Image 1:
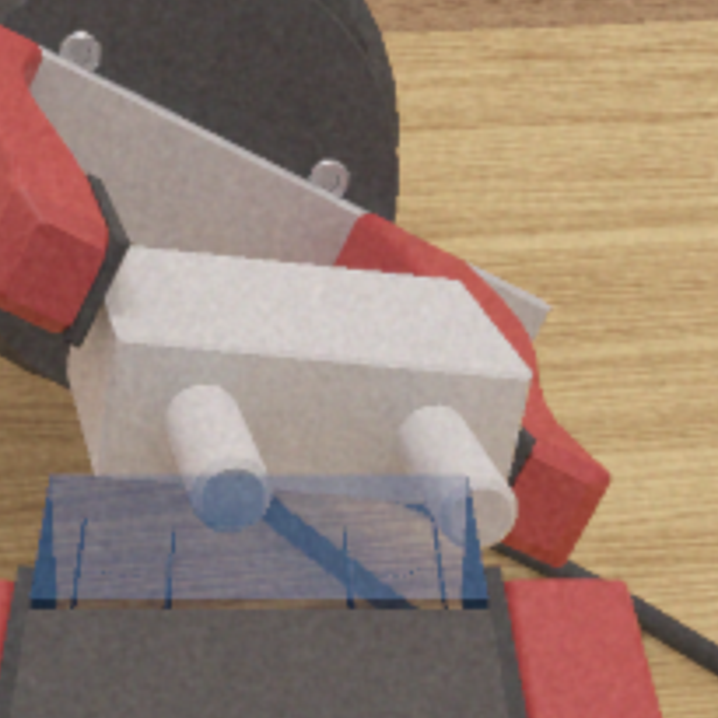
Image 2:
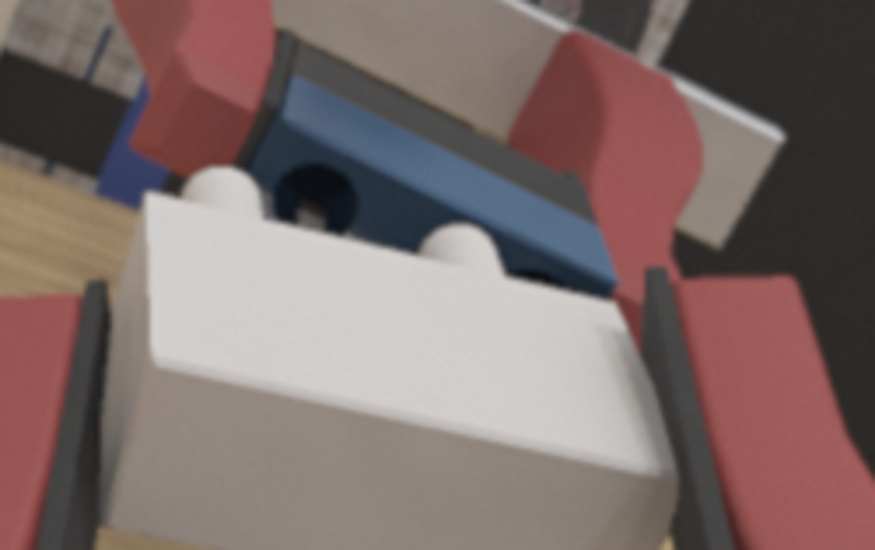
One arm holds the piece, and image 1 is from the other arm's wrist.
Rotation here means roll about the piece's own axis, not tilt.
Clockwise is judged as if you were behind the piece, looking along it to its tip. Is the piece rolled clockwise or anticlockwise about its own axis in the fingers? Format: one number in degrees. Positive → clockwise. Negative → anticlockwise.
+19

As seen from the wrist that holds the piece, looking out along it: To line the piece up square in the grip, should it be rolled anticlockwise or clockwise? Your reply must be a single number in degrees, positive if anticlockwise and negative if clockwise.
+19

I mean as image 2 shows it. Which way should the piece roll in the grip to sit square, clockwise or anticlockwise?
Anticlockwise

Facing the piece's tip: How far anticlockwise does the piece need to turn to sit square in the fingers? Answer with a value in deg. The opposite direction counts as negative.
-19
